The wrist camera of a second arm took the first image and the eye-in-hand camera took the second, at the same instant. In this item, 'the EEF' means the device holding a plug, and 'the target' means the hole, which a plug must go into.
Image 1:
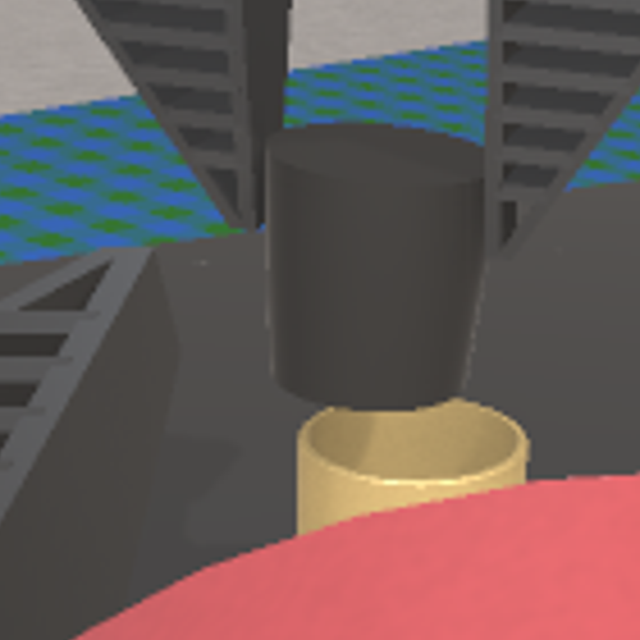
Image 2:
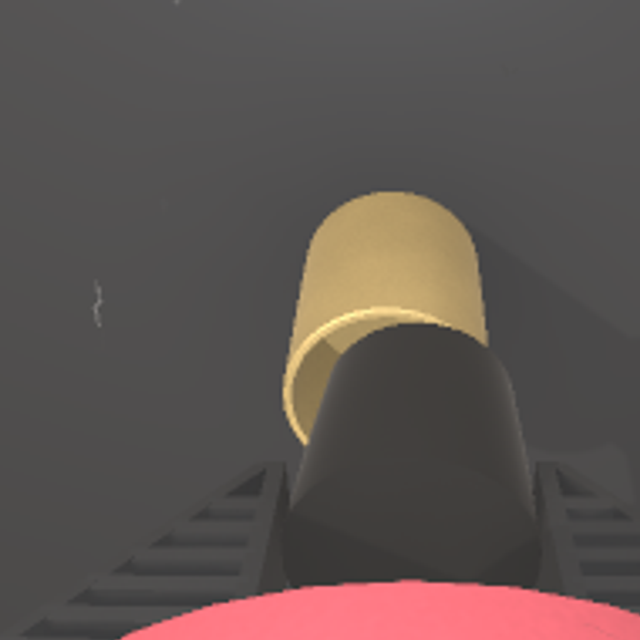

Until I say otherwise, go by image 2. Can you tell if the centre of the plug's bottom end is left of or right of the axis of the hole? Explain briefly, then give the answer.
Leading end at x=419, y=403, hole at x=387, y=400
Gap along the axis ≈ 12.1 mm
Pushed straight in, it lands at x=418, y=358
Its miss has a component of 30.6 px right
Scale that way ≈ 6.37 px/mm
Offset = 30.6 / 6.37 = 4.8 mm
Final answer: Right

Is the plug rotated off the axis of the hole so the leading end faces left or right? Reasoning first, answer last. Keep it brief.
Leading end at x=419, y=403
30 mm back along its center line: x=411, y=545
If it were straight, that would be at x=420, y=544
The difference has a component of 9.5 px left
At about 8.15 px/mm, that's 9.5 / 8.15 = 1.2 mm
Its rear end leans asin(1.2 / 30) = 2° that way, so its leading end points right
Final answer: Right

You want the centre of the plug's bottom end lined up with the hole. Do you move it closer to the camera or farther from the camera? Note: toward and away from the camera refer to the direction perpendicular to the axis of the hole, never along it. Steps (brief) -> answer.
Image 2: leading end at x=419, y=403, hole at x=387, y=400
Image 1: leading end at x=369, y=375, hole at x=414, y=436
Let g be the gap along the axis, d the offset away from image 2's camera, and s the offset to the right in image 2
s ≈ 4.8 mm
In image 2 it looks 0.2 mm out along the axis: 0.58 g + 0.82 d - 0.02 s = 0.2
In image 1 it looks 8.5 mm out along the axis: 0.92 g + 0.38 d + 0.09 s = 8.5
Solving: g = 12.2 mm, d = -8.3 mm
Final answer: Farther
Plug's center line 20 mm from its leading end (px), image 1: x=378, y=240
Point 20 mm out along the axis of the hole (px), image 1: x=418, y=308
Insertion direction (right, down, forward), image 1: [-0.09, 0.93, 0.35]
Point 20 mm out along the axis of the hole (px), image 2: x=385, y=480
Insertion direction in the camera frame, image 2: [0.00, -0.67, 0.74]
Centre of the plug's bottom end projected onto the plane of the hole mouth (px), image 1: x=367, y=452
